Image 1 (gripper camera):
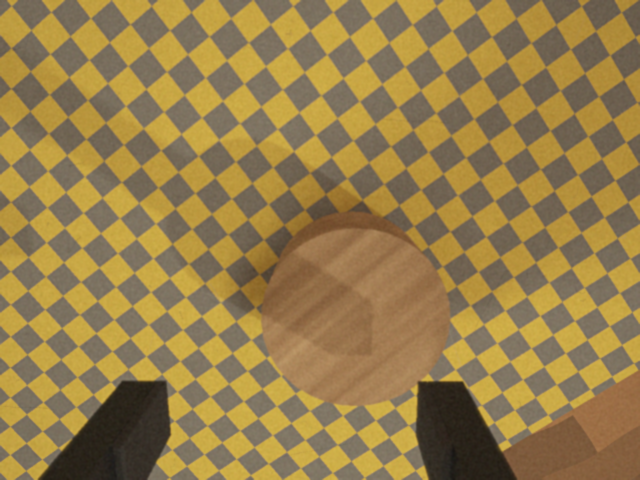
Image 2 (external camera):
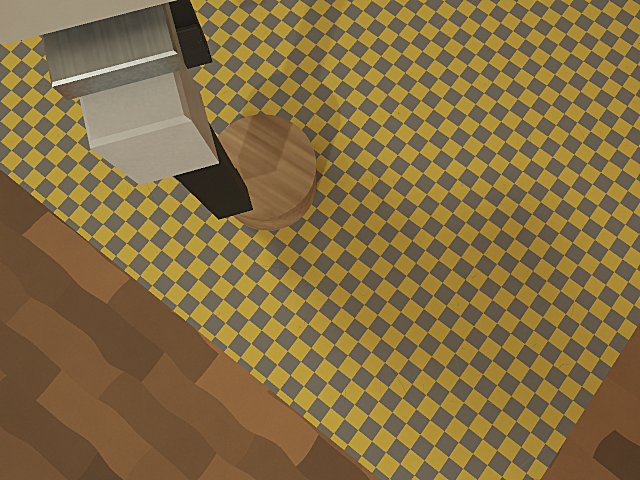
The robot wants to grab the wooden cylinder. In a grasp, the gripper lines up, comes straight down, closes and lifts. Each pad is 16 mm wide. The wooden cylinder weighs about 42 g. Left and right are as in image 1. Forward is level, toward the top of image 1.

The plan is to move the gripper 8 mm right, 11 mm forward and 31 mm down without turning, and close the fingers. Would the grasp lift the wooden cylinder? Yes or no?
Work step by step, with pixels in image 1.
Open fingertips: (224, 320) and (425, 320)
Their height above the table: 17 mm
Way in: a finger hits the wooden cylinder at (442, 312).
Answer: No

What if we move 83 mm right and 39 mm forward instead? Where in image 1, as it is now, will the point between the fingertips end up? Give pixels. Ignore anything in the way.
(639, 264)

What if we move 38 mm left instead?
(146, 406)

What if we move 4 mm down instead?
(293, 400)

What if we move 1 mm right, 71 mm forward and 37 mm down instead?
(300, 129)
